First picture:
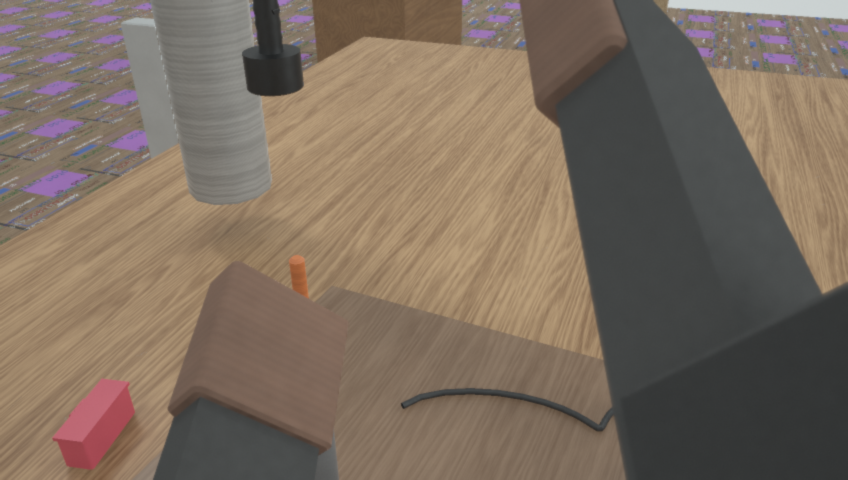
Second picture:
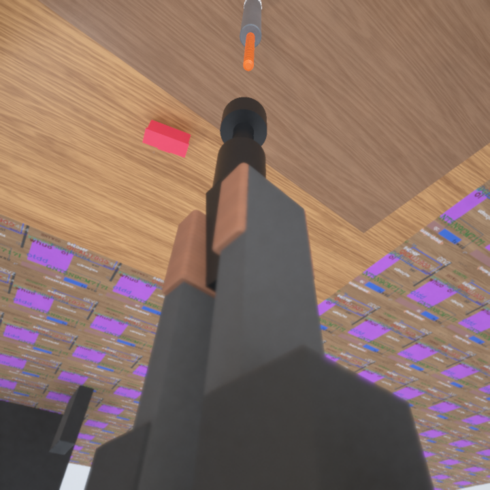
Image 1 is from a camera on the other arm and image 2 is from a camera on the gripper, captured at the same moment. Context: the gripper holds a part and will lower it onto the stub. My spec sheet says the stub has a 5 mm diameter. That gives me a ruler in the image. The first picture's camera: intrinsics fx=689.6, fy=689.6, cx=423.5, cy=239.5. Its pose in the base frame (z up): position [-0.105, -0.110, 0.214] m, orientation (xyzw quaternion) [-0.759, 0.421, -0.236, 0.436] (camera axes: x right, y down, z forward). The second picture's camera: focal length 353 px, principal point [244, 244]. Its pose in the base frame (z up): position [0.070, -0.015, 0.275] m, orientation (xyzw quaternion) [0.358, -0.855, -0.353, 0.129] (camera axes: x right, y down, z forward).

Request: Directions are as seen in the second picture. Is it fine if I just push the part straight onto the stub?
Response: Yes. It's lined up and straight, so push it straight on.
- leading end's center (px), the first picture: [275, 87]
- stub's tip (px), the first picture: [296, 257]
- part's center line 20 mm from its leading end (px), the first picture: [267, 15]
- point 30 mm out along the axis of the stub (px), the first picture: [286, 173]
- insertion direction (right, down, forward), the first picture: [0.01, 0.86, 0.51]
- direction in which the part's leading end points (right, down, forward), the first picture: [0.01, 0.86, 0.51]
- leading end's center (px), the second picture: [244, 118]
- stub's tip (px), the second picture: [248, 66]
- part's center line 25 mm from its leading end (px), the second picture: [241, 154]
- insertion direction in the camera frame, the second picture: [0.03, -0.70, 0.72]
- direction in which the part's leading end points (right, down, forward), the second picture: [0.03, -0.70, 0.72]
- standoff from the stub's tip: 56.9 mm
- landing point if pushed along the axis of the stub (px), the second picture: [248, 66]
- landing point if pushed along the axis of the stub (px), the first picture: [296, 257]
